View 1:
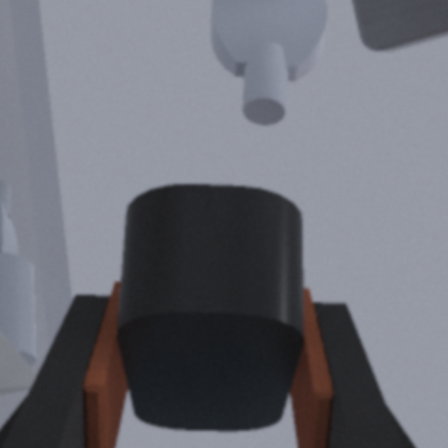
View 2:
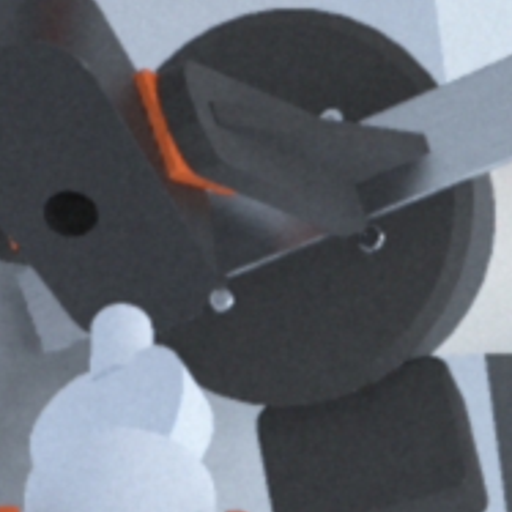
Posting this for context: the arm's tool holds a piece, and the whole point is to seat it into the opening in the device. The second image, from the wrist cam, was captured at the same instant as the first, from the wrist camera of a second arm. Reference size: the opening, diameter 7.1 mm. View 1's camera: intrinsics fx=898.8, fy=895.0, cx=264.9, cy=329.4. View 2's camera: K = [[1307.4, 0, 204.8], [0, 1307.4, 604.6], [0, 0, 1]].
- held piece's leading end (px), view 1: (264, 112)
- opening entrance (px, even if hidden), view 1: (200, 271)
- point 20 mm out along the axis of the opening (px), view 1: (205, 147)
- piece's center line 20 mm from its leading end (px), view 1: (269, 12)
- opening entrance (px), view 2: (70, 214)
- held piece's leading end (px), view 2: (121, 327)
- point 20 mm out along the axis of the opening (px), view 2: (64, 318)
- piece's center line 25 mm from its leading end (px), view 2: (120, 482)
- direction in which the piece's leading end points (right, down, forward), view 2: [-0.04, -0.76, 0.65]
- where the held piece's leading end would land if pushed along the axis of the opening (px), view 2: (124, 179)
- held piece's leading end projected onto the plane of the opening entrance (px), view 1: (262, 277)

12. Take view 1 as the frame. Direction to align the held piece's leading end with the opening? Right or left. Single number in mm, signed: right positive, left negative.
-8.5

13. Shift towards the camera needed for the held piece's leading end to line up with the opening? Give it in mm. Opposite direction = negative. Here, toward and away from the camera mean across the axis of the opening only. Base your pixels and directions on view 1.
+1.5

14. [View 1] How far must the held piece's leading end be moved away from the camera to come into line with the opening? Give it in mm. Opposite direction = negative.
-1.5

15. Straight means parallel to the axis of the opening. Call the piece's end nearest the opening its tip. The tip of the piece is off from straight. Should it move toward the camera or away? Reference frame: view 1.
away

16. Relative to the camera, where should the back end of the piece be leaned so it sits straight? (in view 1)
Toward the camera
